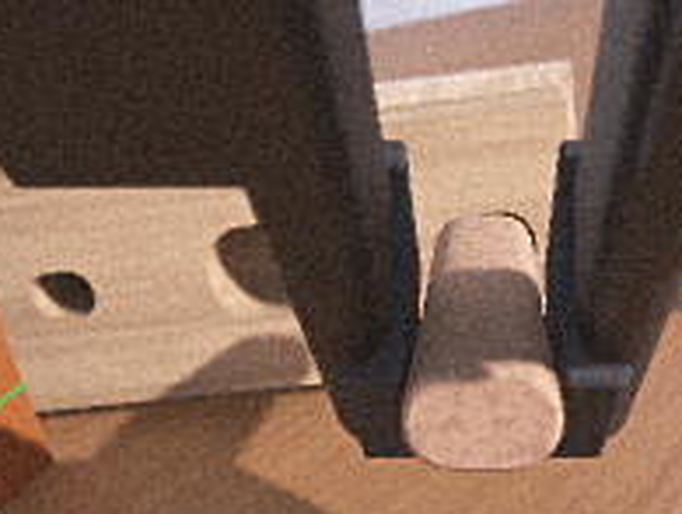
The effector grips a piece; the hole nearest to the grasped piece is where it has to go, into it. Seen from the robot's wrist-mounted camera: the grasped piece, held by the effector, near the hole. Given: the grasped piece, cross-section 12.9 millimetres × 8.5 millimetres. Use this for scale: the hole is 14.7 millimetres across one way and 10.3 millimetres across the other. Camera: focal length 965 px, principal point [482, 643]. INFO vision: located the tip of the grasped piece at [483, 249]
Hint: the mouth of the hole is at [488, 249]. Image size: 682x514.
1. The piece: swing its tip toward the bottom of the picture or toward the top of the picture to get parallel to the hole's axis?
up
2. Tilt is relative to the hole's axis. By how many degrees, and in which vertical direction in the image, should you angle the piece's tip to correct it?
2° up
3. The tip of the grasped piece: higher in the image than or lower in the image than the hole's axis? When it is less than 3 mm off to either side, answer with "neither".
higher
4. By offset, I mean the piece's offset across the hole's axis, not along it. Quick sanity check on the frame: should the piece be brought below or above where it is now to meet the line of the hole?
Below
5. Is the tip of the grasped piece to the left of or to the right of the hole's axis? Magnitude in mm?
left, 0.5 mm
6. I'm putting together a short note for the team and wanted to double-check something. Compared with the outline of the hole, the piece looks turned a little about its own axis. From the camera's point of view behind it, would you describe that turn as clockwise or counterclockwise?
Clockwise
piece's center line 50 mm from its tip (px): [482, 372]
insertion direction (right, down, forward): [0.01, -0.59, 0.81]
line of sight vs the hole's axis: 14 degrees
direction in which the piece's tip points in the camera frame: [0.00, -0.56, 0.83]
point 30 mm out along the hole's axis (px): [486, 309]
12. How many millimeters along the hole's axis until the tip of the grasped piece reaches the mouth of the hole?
Unclear from nearly end-on: probably 13 to 30 mm. A look from the side would help.
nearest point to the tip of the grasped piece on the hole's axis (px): [487, 287]
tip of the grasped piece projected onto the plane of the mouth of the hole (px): [485, 214]
